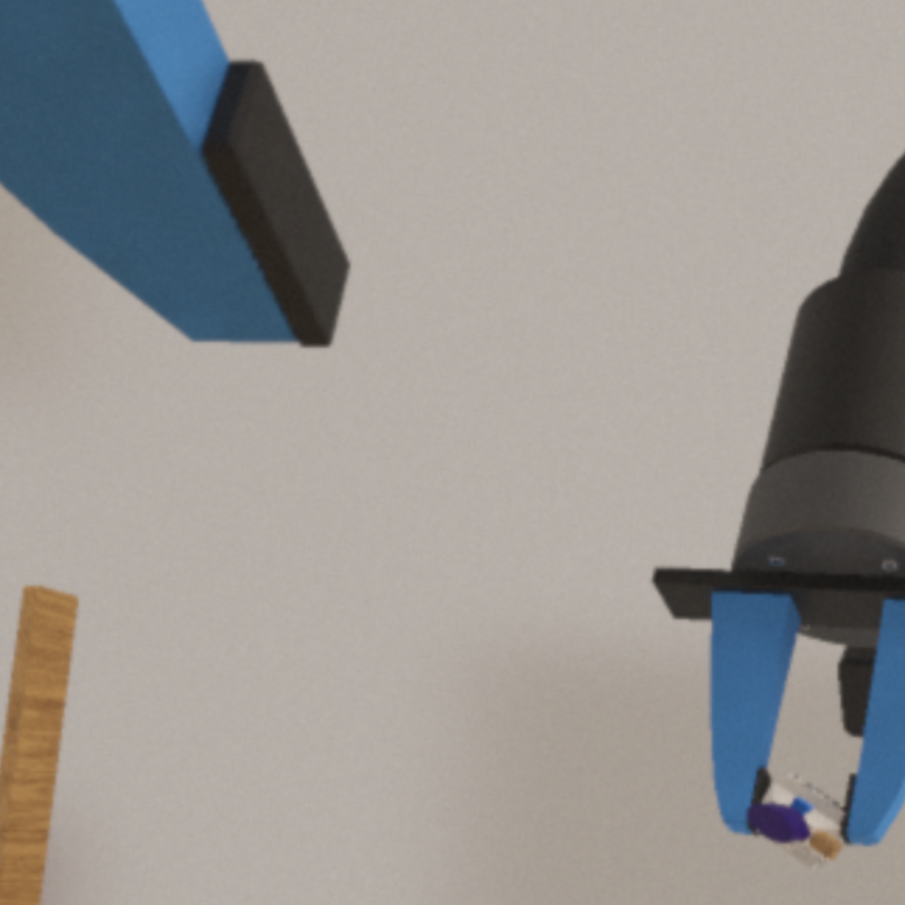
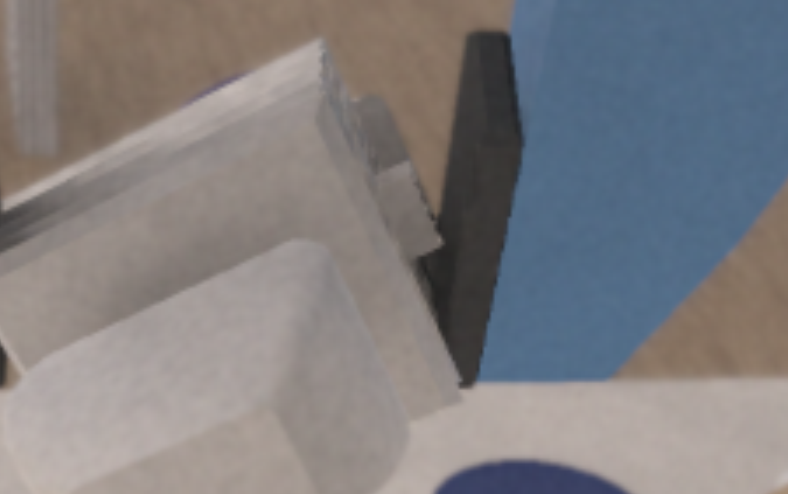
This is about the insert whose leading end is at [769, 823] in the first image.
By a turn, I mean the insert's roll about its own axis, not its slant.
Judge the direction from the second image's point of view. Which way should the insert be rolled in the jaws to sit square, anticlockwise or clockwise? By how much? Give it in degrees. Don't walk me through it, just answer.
clockwise, 27 deg
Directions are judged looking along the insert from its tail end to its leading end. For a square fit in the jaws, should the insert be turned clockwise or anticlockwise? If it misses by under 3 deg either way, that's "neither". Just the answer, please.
clockwise
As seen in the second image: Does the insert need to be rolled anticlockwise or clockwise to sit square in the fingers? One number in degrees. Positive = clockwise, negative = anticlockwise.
27
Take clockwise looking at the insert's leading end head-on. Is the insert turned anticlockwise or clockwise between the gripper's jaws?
clockwise
